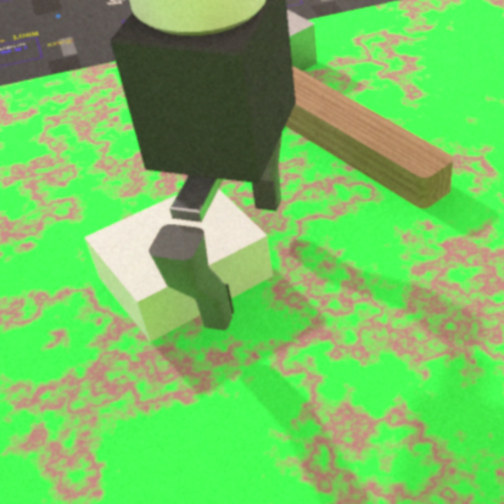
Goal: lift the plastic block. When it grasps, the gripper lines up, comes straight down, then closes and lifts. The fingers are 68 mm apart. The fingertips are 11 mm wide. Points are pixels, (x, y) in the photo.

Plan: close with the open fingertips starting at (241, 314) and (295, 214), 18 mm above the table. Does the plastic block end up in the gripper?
No
